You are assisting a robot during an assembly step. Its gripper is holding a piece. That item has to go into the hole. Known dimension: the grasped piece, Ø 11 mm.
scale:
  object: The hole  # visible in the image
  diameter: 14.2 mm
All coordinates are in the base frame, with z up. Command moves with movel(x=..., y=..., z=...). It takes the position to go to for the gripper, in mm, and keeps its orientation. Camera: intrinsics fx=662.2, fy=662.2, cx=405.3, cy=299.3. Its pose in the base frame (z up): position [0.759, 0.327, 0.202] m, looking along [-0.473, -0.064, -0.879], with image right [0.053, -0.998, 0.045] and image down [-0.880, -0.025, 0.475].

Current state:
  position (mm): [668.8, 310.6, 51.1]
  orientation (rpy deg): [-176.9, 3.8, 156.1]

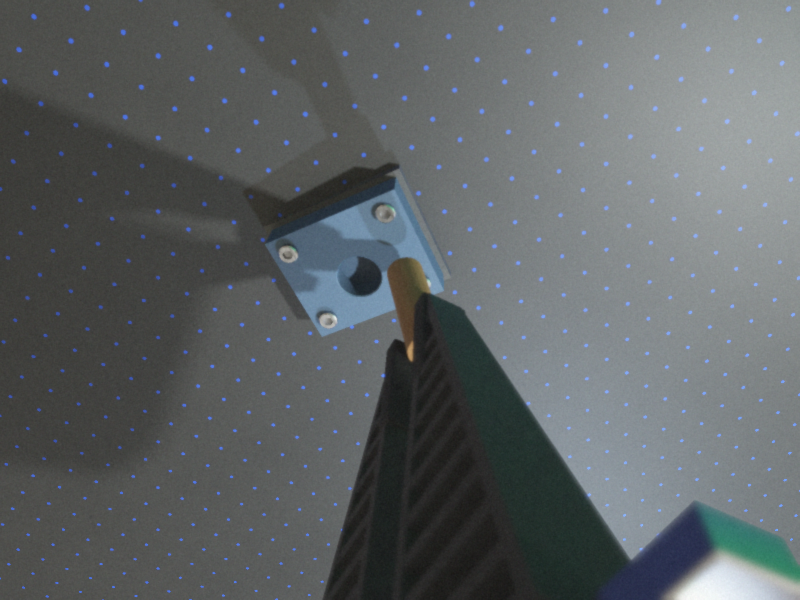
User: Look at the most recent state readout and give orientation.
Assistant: [-176.9, 3.8, 156.1]

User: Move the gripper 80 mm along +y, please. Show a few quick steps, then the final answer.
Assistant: Now at [668.8, 310.6, 51.1]
Move by [0.0, 80.0, 0.0]
x: 668.8 + 0.0 = 668.8
y: 310.6 + 80.0 = 390.6
z: 51.1 + 0.0 = 51.1
So: movel(x=668.8, y=390.6, z=51.1)

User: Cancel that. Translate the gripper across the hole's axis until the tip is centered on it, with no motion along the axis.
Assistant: movel(x=661.5, y=325.0, z=49.7)
